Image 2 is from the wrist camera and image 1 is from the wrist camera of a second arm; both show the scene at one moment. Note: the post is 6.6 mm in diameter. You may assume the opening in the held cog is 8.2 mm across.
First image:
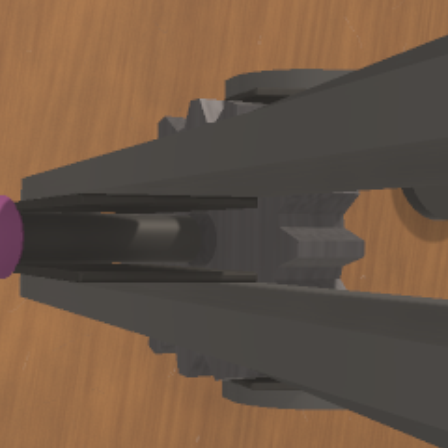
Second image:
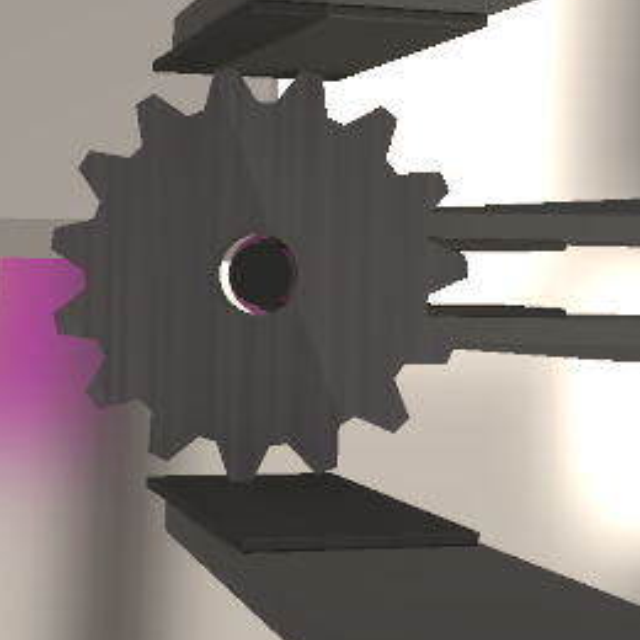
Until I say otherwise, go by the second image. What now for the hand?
It's lined up and straight, so guide it straight on.
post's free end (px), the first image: (186, 239)
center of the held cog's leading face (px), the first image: (197, 239)
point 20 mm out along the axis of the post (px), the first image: (294, 240)
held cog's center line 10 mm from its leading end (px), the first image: (252, 239)
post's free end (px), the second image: (260, 274)
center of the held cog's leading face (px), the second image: (259, 274)
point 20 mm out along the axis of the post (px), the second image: (251, 273)
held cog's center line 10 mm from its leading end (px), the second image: (255, 274)
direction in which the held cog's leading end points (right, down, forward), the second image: [0.12, 0.01, 0.99]
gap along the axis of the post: 2 mm
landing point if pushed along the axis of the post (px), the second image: (260, 274)
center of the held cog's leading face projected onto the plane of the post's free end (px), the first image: (186, 239)
